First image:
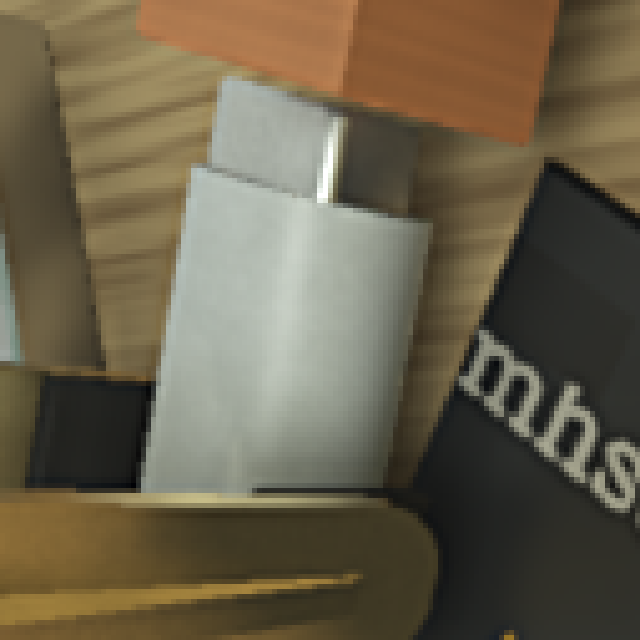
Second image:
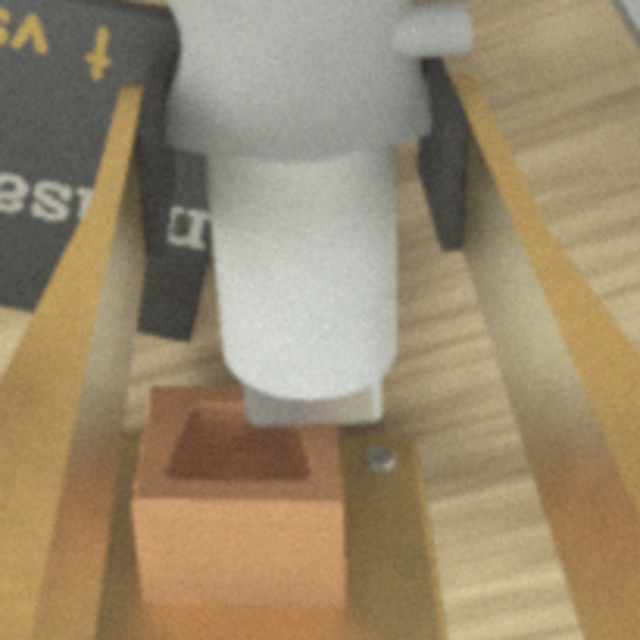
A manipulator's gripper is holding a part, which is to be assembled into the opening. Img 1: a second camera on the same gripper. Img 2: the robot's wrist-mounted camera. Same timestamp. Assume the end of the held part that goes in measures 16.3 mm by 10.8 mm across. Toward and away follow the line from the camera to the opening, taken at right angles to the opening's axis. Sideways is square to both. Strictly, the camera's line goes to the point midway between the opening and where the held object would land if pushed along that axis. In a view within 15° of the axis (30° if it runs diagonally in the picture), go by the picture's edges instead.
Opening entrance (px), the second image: (239, 439)
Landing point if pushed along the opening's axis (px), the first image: (334, 91)
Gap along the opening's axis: 1 mm
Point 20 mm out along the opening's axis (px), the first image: (288, 346)
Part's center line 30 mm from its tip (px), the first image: (270, 450)
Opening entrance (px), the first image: (336, 93)
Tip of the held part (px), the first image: (331, 104)
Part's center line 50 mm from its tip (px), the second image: (291, 16)
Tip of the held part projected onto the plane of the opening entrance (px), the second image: (312, 398)
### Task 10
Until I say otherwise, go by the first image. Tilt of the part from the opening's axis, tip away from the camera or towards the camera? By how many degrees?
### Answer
Away, 1°
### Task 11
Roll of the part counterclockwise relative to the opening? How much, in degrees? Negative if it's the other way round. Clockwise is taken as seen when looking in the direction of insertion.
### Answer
2
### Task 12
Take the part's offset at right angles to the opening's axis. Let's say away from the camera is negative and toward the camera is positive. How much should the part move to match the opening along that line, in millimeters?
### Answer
+11 mm
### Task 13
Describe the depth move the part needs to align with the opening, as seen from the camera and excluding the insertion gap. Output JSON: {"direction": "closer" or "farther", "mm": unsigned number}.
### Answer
{"direction": "closer", "mm": 11}
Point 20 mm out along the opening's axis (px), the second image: (230, 301)
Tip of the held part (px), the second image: (312, 392)
